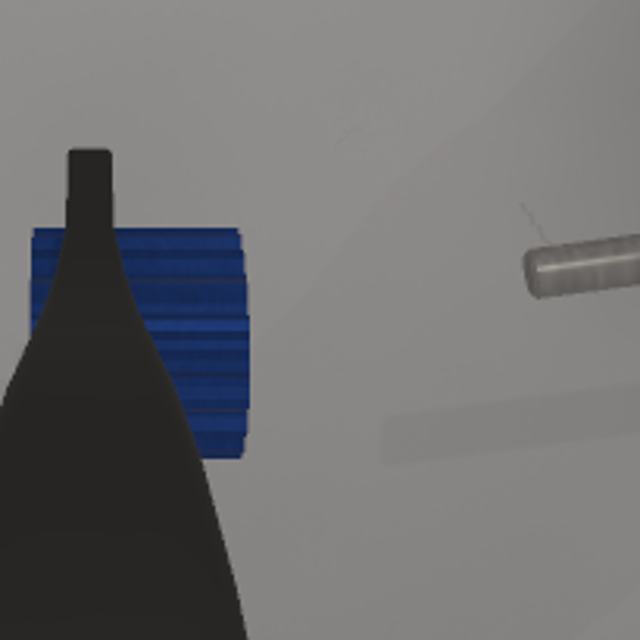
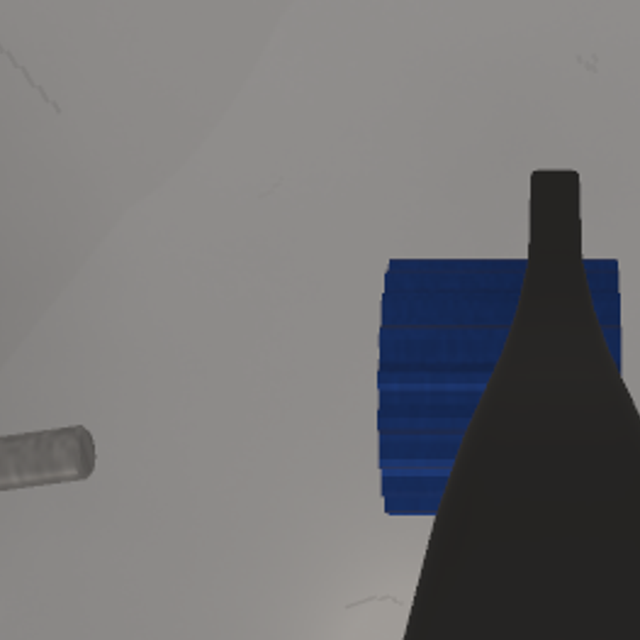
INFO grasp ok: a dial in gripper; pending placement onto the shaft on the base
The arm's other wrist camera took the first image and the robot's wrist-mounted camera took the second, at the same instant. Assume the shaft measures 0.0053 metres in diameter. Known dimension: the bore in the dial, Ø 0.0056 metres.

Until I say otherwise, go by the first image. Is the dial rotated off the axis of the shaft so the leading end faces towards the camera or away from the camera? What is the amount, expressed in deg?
Away, 5°
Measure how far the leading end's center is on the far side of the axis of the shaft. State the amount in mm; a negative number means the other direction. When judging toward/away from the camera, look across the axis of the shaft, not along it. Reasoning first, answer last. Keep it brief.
The first image: leading end at (238, 342), shaft at (528, 274)
The second image: leading end at (390, 385), shaft at (87, 451)
Let g be the gap along the axis, d the offset away from the first image's camera, and s the offset downward in the first image
s ≈ 2.9 mm
In the first image it looks 30.4 mm out along the axis: 0.98 g + 0.19 d = 30.4
In the second image it looks -2.2 mm across the axis (down is positive): -0.9 d - 0.44 s = -2.2
Solving: g = 30.8 mm, d = 1.0 mm
=> 1.0
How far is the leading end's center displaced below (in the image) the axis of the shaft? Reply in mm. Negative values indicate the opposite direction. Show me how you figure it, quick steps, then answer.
Leading end at (238, 342), shaft at (528, 274)
Gap along the axis ≈ 30.8 mm
Pushed straight on, it lands at (531, 302)
Its miss has a component of 28.6 px down in the image
Scale that way ≈ 9.69 px/mm
Offset = 28.6 / 9.69 = 3.0 mm
=> 3.0
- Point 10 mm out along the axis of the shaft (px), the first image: (432, 287)
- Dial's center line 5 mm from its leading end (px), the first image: (191, 342)
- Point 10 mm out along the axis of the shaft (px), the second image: (187, 437)
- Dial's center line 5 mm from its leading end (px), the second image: (442, 385)
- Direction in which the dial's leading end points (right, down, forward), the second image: [-1.00, 0.00, 0.00]
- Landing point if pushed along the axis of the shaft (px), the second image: (77, 429)
